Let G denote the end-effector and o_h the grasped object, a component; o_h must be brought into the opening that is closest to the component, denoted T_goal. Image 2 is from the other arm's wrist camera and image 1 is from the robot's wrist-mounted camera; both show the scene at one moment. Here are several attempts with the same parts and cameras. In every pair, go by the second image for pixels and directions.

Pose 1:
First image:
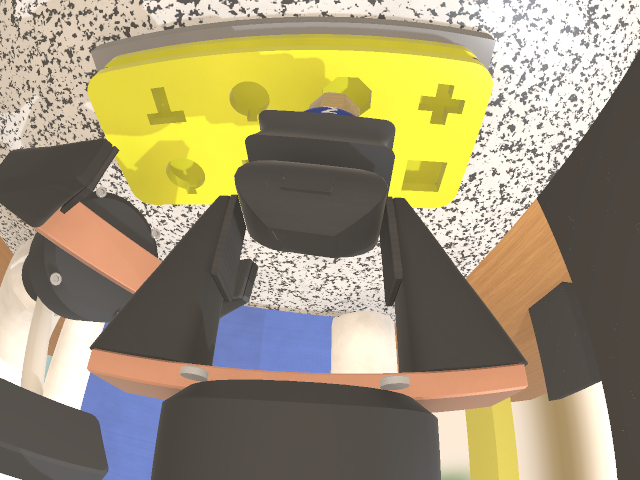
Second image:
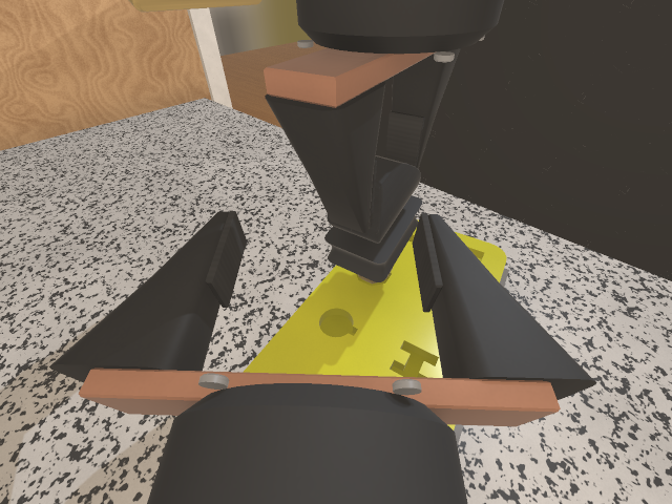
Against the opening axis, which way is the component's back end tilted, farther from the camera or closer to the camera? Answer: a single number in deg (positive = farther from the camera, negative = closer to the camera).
-8

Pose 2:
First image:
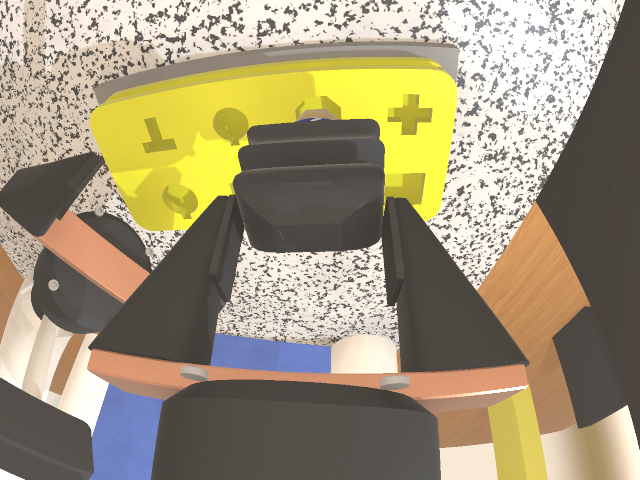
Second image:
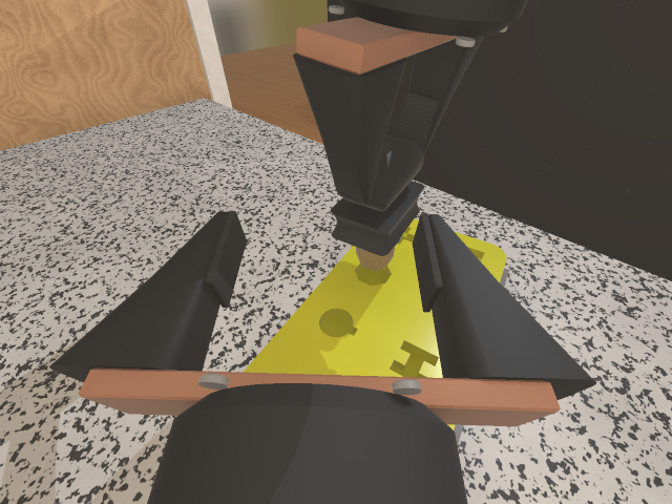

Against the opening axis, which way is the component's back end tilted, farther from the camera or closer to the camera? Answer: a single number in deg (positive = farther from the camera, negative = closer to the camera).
0
